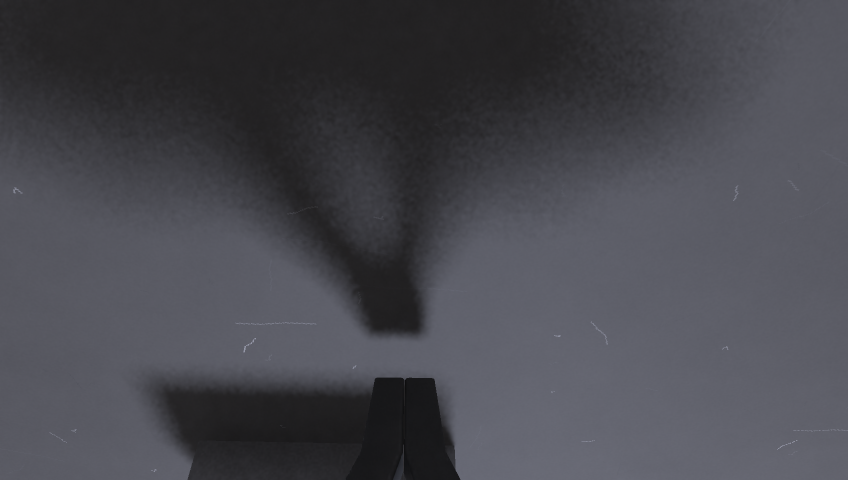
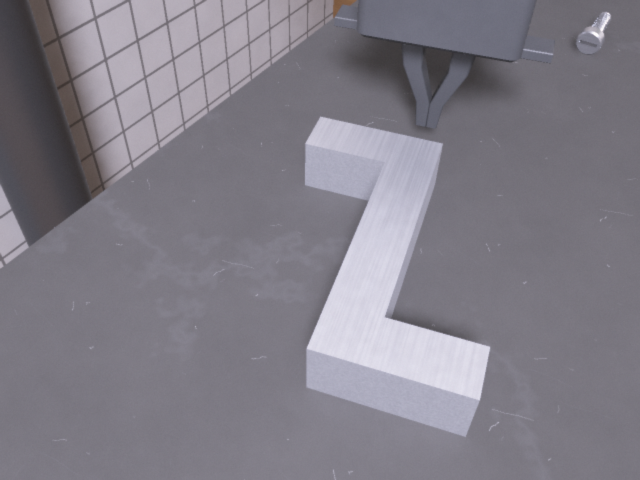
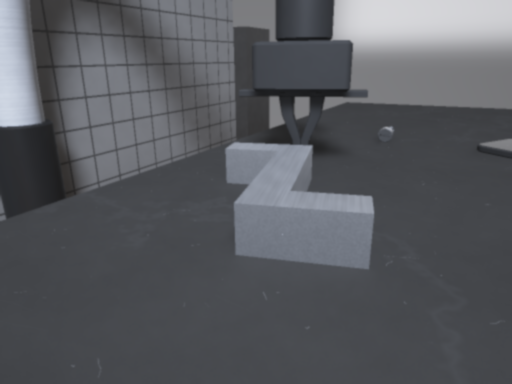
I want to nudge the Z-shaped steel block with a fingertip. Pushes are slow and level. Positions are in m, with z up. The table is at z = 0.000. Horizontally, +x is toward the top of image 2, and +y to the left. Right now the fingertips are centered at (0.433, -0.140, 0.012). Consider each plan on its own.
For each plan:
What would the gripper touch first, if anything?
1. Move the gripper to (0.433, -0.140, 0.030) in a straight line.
Nothing
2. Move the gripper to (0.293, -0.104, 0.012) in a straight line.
The Z-shaped steel block
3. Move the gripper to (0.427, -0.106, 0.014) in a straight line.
Nothing
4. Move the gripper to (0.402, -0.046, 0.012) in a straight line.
The Z-shaped steel block
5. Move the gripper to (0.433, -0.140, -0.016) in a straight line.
The table
